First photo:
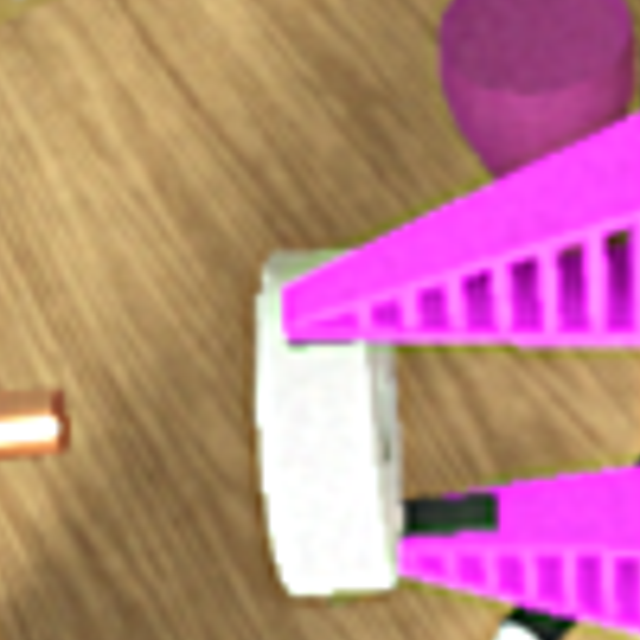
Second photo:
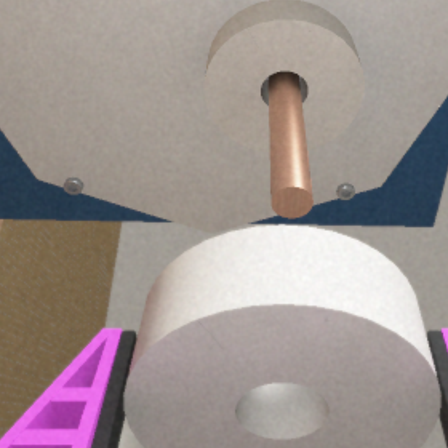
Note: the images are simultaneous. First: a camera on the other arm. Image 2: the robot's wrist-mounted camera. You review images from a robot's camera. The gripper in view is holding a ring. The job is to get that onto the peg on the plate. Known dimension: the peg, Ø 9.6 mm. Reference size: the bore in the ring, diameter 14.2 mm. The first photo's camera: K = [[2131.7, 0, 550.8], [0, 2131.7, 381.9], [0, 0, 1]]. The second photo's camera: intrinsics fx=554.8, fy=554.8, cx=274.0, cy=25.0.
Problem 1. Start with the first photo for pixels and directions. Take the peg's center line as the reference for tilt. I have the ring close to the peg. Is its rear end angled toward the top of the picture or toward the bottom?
Bottom

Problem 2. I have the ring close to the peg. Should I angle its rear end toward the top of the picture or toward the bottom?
Top

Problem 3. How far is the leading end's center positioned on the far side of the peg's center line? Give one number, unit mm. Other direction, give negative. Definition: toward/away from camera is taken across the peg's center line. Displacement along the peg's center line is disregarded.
+1.7

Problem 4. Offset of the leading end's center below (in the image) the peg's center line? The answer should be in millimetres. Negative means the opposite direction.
+3.8

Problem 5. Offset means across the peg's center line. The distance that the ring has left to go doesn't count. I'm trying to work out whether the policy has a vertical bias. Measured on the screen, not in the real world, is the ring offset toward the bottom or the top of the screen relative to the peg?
Bottom

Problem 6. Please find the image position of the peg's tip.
(61,420)

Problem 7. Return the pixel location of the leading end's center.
(284,423)

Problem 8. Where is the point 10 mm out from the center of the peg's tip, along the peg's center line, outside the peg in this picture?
(131,412)

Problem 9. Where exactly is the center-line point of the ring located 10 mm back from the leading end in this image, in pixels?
(355,418)

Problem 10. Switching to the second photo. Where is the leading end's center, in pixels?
(281,326)

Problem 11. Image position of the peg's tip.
(292,202)

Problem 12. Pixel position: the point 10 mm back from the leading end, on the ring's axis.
(281,384)

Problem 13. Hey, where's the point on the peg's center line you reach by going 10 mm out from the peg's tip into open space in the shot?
(294,238)

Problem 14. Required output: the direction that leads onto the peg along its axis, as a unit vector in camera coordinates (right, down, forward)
[-0.02, -0.46, 0.89]

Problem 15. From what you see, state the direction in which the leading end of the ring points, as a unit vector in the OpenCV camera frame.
[0.00, -0.43, 0.90]

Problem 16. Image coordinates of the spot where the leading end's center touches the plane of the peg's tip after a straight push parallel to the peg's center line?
(276,195)

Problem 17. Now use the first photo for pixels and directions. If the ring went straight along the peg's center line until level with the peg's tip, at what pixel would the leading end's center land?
(66,446)
